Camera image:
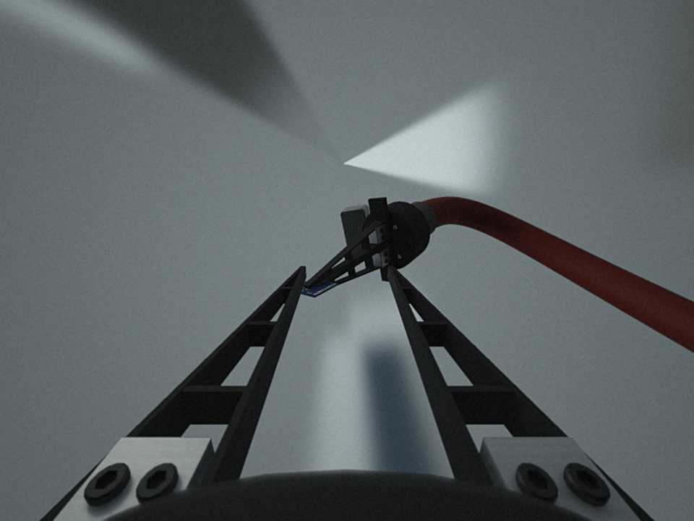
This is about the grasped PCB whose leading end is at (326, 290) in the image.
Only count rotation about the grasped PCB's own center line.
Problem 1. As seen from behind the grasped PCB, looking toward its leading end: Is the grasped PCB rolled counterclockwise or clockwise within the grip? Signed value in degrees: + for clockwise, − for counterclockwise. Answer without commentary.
-5
